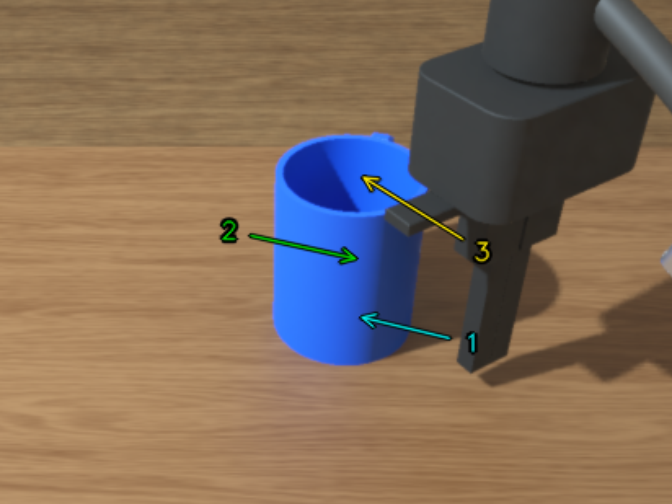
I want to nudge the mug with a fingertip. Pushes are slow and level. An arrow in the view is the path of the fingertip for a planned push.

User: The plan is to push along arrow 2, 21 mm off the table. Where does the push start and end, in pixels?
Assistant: From [250, 235] to [355, 258]

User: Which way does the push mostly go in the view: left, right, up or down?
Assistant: right

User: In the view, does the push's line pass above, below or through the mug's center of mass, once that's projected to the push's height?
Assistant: Above it

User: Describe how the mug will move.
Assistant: It slides, and turns clockwise by about 20° (seen from above).
